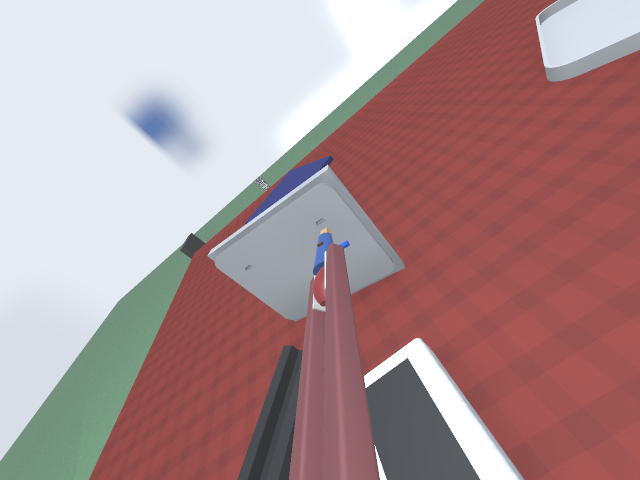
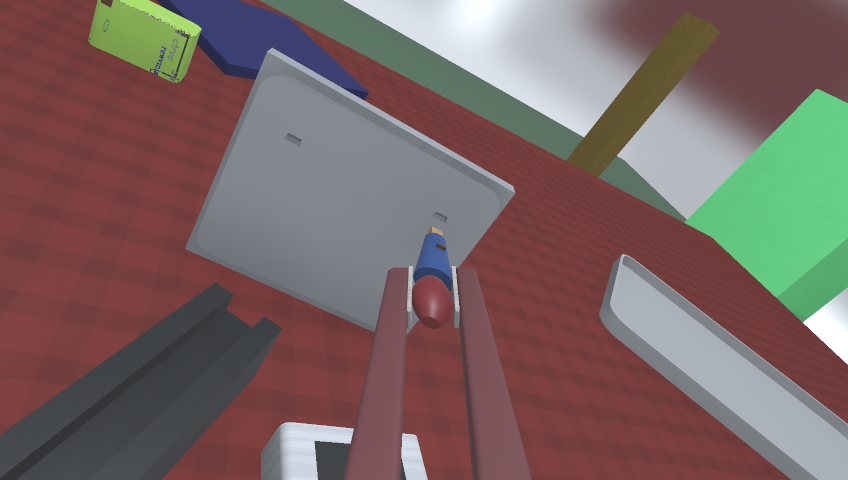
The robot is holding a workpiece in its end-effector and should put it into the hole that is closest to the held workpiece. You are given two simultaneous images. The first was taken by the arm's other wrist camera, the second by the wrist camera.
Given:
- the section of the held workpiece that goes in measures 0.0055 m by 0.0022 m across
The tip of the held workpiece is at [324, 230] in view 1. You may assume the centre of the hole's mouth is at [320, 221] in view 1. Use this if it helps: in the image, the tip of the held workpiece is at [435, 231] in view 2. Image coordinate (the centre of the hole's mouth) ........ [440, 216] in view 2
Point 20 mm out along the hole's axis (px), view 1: [319, 244]
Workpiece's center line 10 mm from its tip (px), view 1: [325, 242]
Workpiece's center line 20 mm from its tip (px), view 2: [433, 265]
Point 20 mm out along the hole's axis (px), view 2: [441, 247]
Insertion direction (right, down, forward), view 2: [0.00, -0.52, 0.86]
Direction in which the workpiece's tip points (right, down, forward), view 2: [0.05, -0.55, 0.83]
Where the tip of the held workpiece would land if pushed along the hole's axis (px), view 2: [435, 225]
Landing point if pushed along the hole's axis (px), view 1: [324, 225]
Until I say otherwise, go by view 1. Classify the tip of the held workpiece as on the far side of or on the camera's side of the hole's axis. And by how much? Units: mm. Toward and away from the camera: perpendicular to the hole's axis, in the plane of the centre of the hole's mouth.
2.6 mm to the far side
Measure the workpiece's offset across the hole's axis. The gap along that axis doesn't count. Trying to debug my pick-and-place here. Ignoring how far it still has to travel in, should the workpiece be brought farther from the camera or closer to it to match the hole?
Closer
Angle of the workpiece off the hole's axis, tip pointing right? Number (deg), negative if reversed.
-1.3
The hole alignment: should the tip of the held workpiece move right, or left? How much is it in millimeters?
2.5 mm left
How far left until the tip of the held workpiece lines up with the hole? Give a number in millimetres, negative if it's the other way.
2.5
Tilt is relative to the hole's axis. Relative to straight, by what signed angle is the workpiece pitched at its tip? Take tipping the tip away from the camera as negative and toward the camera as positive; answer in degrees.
+3.5°
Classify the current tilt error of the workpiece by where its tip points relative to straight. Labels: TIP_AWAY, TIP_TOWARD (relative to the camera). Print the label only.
TIP_TOWARD
